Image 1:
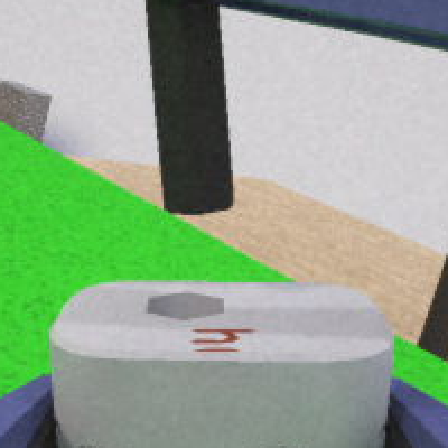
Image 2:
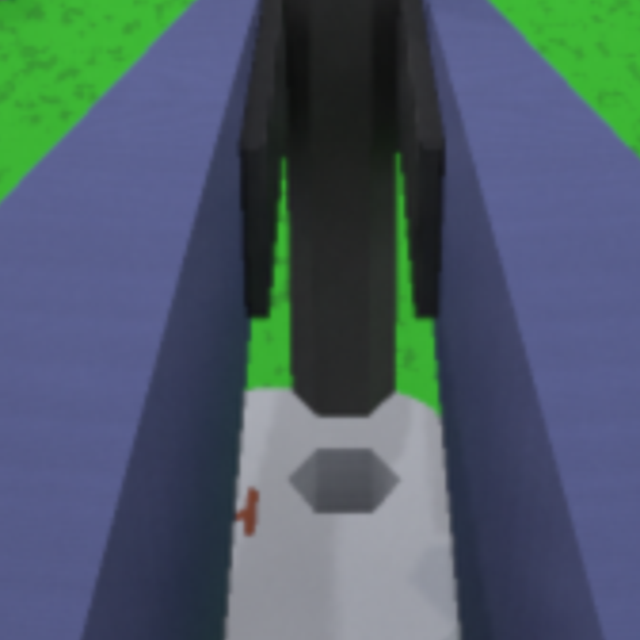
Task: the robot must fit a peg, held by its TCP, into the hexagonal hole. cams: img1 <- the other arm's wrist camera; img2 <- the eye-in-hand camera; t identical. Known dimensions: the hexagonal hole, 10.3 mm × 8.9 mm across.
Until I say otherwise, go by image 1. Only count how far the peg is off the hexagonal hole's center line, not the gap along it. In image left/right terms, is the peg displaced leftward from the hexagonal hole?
No
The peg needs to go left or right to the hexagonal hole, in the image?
Left
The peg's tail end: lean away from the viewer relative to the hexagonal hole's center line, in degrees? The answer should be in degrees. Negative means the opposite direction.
0
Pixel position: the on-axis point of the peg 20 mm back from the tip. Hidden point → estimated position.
[185, 28]
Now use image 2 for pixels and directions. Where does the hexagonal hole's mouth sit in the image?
[344, 480]
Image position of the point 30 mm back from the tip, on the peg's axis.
[341, 69]
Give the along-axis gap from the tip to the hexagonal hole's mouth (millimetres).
11.5 mm
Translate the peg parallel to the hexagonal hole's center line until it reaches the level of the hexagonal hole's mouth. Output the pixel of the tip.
[343, 492]
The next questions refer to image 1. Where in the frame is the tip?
[200, 208]
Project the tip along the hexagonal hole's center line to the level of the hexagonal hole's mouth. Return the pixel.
[200, 305]
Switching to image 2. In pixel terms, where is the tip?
[343, 397]
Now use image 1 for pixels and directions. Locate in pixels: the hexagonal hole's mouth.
[185, 305]
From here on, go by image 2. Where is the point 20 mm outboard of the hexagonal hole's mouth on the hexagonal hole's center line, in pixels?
[344, 306]
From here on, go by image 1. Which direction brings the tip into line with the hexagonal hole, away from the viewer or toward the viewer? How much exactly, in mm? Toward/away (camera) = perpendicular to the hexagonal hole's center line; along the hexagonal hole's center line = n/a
away, 0.1 mm
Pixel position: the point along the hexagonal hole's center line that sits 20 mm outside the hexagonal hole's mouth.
[185, 131]
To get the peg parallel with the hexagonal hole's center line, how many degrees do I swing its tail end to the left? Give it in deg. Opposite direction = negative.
-5
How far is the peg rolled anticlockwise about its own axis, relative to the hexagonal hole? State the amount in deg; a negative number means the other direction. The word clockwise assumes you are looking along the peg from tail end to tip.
-1
